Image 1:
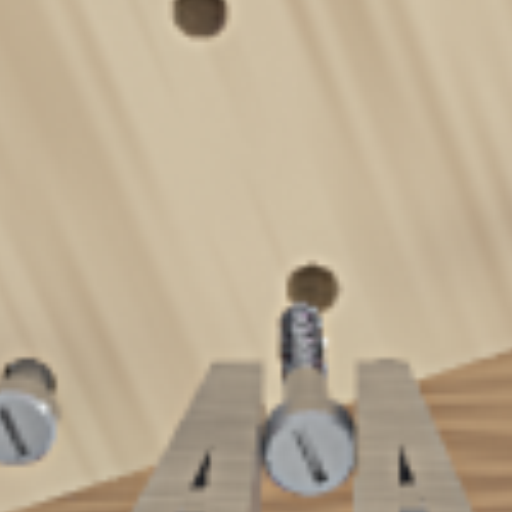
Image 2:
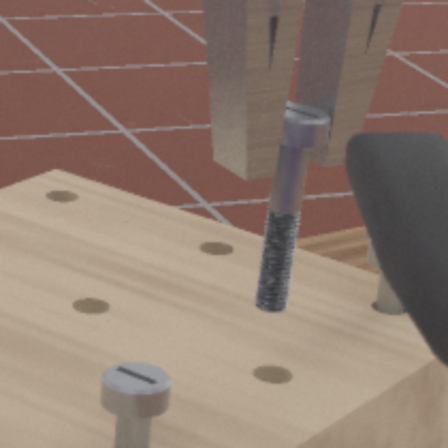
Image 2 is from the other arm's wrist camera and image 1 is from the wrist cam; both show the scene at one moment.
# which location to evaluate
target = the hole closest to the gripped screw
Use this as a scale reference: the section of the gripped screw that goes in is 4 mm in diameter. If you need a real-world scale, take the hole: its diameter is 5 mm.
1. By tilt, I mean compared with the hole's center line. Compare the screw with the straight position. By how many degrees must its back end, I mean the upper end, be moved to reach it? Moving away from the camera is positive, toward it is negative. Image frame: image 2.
-2°
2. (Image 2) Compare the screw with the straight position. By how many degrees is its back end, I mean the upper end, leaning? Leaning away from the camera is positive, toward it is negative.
+2°
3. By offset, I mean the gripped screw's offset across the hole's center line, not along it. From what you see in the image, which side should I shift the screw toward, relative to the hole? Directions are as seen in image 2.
The right
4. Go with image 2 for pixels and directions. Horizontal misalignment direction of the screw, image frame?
left
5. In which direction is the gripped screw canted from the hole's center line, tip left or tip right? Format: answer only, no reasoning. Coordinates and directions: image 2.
left
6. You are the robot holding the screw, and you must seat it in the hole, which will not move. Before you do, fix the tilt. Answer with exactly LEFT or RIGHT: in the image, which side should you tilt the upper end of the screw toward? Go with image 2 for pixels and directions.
LEFT
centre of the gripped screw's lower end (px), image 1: x=300, y=323
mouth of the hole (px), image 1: x=312, y=289
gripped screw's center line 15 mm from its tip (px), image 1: x=306, y=400
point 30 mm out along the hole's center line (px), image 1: x=304, y=444
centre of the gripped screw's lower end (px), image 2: x=270, y=307
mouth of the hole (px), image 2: x=272, y=374
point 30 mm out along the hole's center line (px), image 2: x=295, y=139
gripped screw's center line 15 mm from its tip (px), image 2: x=287, y=188
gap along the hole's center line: 8.7 mm
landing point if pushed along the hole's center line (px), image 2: x=264, y=373
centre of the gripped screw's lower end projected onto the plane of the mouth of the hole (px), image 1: x=302, y=282
